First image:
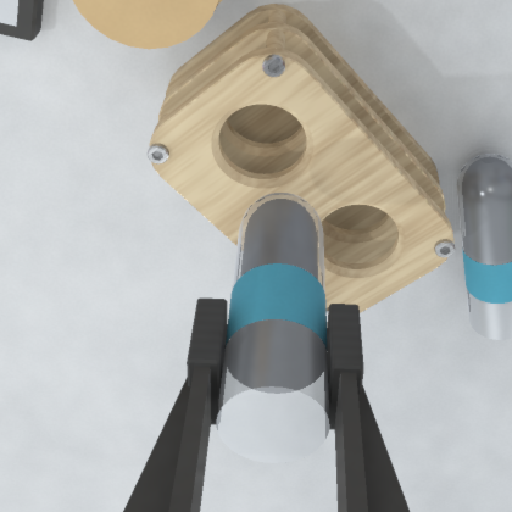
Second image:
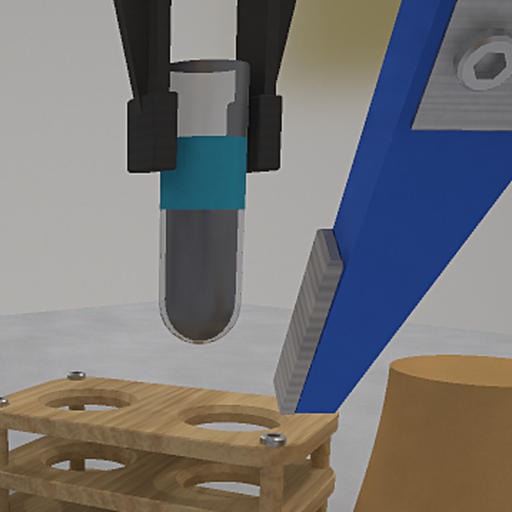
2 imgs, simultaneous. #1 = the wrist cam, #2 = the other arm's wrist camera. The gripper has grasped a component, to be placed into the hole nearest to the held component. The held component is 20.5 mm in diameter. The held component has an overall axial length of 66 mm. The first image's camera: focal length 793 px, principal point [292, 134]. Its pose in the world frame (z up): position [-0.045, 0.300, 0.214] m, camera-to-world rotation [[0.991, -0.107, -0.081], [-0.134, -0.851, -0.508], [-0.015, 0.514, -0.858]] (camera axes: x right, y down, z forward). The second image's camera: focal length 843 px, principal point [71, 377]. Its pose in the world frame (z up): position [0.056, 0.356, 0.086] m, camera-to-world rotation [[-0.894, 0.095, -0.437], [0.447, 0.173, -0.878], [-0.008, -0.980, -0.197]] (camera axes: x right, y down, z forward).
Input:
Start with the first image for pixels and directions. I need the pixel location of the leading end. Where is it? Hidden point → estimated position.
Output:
[282, 210]

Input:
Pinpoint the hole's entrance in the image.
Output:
[262, 146]

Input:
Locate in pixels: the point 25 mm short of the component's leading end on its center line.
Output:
[279, 275]

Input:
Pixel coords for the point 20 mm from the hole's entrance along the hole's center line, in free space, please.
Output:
[258, 189]

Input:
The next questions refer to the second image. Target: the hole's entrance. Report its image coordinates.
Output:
[232, 417]

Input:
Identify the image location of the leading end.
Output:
[198, 343]

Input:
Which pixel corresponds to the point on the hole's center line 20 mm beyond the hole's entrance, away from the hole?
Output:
[234, 337]

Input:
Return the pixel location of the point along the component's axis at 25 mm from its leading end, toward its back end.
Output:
[201, 242]

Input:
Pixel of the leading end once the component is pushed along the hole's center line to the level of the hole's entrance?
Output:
[197, 412]

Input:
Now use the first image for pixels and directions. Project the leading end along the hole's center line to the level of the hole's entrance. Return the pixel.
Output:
[283, 171]

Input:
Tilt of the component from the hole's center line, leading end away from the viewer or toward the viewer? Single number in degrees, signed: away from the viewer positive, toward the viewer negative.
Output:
0

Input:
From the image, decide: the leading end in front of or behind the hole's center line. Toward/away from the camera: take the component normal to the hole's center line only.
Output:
behind
